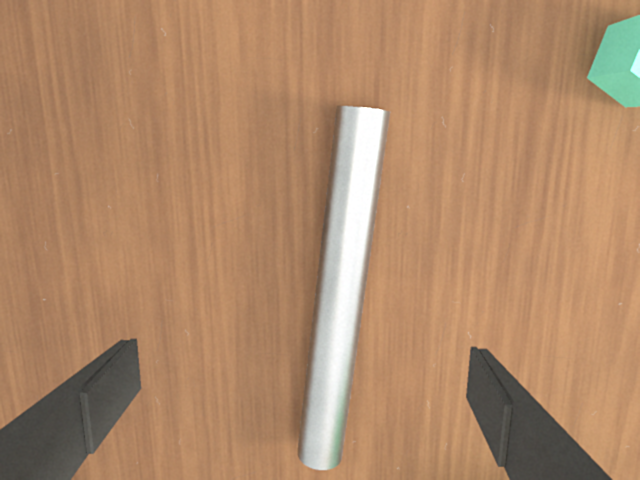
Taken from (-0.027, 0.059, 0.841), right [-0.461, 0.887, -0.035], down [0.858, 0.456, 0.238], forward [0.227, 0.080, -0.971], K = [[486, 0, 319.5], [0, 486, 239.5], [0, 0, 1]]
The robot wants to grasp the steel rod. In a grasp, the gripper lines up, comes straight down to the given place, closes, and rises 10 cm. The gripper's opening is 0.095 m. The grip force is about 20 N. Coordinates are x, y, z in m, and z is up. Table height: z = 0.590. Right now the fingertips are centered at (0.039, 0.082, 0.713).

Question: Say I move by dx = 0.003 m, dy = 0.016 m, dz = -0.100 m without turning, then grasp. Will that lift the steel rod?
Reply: No

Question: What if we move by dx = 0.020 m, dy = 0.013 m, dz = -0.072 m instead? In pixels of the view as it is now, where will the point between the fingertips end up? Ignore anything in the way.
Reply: (319, 336)

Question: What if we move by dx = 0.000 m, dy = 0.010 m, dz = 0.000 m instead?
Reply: (334, 383)
